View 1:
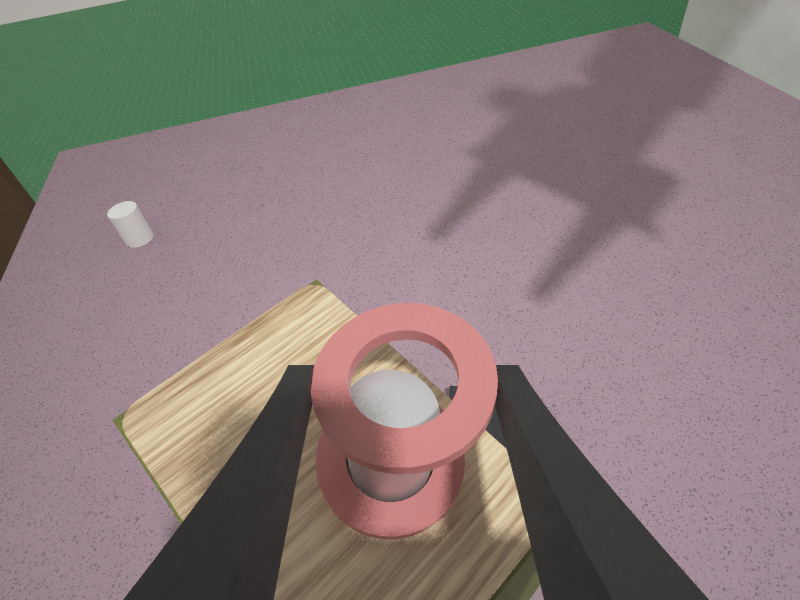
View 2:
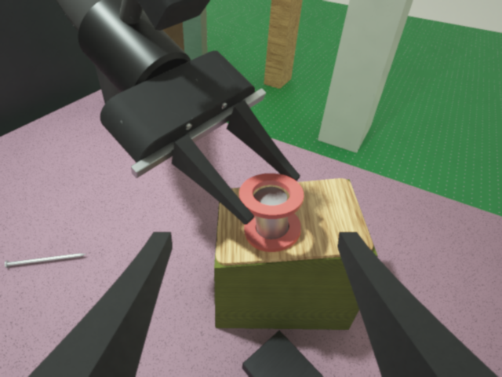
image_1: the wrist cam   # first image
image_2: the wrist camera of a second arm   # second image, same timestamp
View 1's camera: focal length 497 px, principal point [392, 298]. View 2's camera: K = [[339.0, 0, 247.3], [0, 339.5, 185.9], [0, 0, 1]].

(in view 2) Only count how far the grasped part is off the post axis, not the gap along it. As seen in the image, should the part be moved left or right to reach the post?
Left
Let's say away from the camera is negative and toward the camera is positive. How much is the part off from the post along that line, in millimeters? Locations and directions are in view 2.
+6 mm
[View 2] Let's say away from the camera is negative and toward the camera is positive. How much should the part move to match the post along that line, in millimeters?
-6 mm
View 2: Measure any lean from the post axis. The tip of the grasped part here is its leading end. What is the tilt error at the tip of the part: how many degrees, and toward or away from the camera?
2° toward the camera
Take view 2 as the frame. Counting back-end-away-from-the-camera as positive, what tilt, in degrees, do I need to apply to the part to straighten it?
-2 degrees
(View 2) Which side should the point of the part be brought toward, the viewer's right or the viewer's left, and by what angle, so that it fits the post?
The viewer's right, 6°
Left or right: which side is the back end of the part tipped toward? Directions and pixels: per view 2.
Right
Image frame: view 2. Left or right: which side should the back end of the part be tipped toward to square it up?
Left
